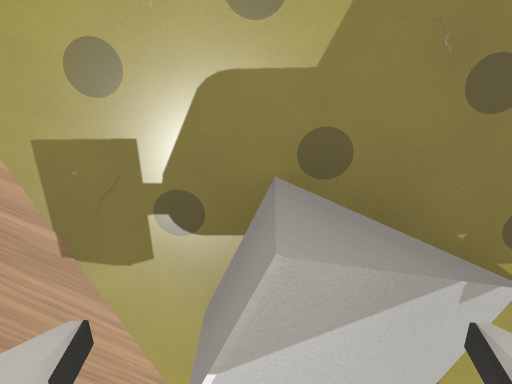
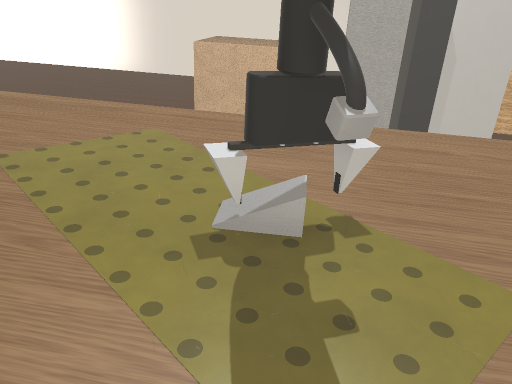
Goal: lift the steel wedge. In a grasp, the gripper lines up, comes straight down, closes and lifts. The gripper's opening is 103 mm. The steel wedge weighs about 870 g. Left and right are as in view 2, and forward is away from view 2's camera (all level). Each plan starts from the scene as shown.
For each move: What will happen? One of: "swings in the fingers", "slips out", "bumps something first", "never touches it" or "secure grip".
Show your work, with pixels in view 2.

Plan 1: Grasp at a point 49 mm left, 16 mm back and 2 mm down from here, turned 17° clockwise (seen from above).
Open fingertips: [186, 202] and [293, 204]
Their height above the table: 24 mm
Way in: a finger hits the steel wedge at [298, 192].
Answer: bumps something first

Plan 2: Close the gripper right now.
Open fingertips: [240, 202] and [335, 192]
Their height above the table: 26 mm
Way in: clear.
The fingers overlap it by 16 mm from their tips.
They meet a corner or a slope.
That's too steep for friction to hold.
Answer: slips out
